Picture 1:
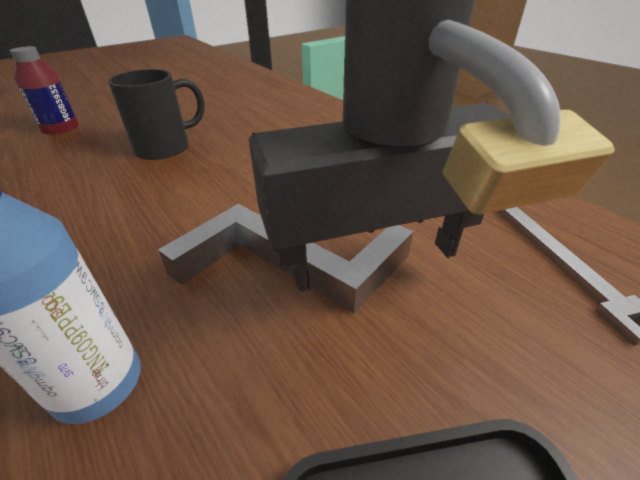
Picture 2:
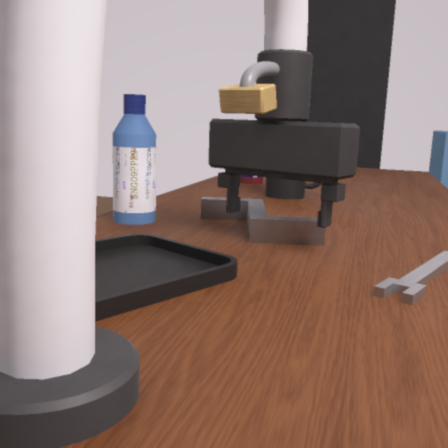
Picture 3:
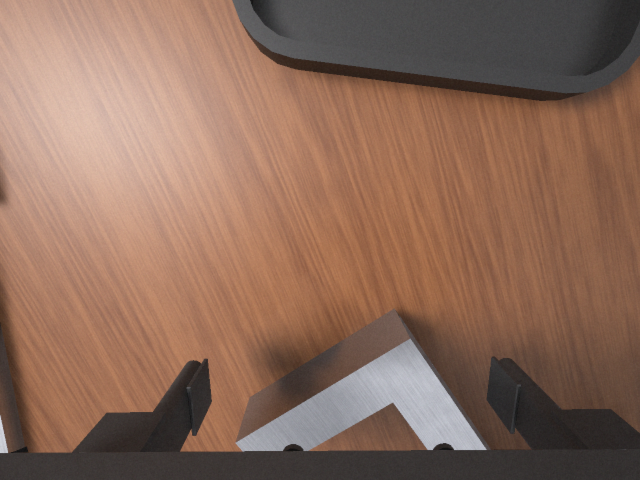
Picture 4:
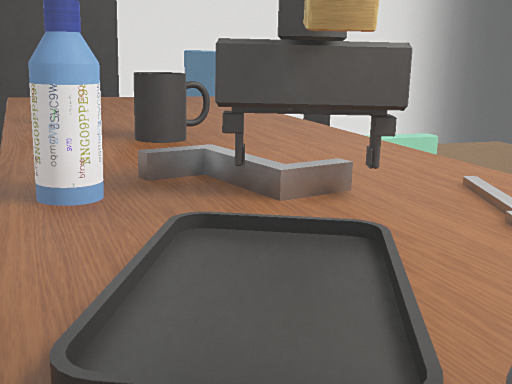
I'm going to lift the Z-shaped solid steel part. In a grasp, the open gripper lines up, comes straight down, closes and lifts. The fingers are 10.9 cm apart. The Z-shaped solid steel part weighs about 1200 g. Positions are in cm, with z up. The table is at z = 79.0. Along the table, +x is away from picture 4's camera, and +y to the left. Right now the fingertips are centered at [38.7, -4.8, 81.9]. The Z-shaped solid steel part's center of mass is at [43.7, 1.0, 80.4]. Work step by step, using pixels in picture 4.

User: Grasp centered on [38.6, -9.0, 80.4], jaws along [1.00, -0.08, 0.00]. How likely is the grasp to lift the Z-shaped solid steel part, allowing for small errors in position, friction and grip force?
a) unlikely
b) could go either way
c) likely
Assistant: Open fingertips: [358, 197] and [349, 171]
Their height above the table: 1.4 cm
Way in: clear.
The fingers overlap it by 1.3 cm from their tips.
They meet a corner or a slope.
That's too steep for friction to hold.
Answer: a
